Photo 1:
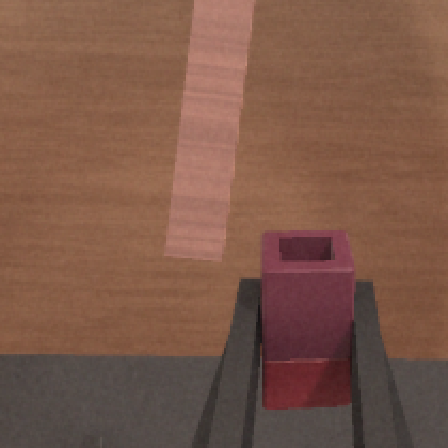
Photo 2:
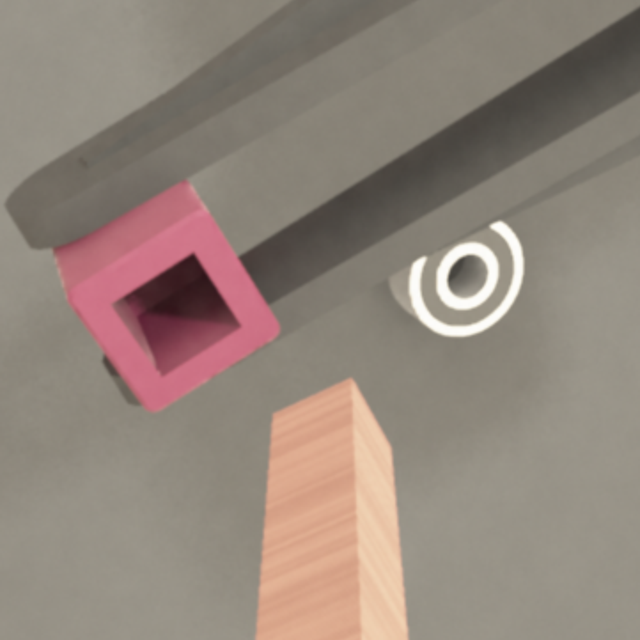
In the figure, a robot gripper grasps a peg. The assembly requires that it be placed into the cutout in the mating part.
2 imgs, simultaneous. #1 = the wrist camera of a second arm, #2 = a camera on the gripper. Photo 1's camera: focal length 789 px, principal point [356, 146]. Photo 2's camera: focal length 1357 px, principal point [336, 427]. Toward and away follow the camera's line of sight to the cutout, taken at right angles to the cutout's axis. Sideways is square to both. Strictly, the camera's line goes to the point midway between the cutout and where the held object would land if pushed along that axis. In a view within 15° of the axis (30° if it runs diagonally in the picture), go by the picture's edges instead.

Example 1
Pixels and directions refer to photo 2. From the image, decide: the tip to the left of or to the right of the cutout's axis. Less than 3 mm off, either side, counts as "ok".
right
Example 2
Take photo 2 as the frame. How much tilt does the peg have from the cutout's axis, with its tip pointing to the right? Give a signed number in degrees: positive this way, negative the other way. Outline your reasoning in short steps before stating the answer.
Tip at [332, 431]
30 mm back along its center line: [334, 634]
If it were straight, that would be at [452, 623]
The difference has a component of 108.4 px to the left
At about 14.49 px/mm, that's 108.4 / 14.49 = 7.5 mm
Its back end leans asin(7.5 / 30) = 14° that way, so its tip points to the right
=> 14
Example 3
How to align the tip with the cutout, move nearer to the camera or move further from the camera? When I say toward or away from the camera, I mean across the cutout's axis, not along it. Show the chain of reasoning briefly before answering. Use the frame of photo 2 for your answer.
Photo 2: tip at [332, 431], cutout at [177, 315]
Photo 1: tip at [195, 252], cutout at [306, 248]
Let g be the gap along the axis, d the offset away from photo 2's camera, and s the offset to the right in photo 2
s ≈ 6.7 mm
In photo 2 it looks 14.9 mm out along the axis: 0.41 g + 0.91 d - 0.07 s = 14.9
In photo 1 it looks -0.6 mm out along the axis: 0.9 g - 0.45 s = -0.6
Solving: g = 2.7 mm, d = 15.7 mm
=> nearer
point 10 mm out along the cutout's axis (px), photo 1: [307, 187]
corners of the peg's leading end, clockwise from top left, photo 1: [171, 243], [224, 249], [221, 261], [164, 255]
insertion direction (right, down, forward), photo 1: [-0.03, 0.95, 0.33]
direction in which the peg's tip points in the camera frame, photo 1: [-0.13, 0.99, 0.07]
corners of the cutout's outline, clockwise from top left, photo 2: [110, 304], [193, 251], [242, 326], [161, 377]
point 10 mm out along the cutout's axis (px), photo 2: [200, 364]
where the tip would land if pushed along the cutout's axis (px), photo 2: [324, 417]
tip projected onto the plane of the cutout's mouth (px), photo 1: [196, 269]
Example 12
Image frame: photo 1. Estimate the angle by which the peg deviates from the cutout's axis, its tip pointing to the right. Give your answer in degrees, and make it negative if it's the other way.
-8
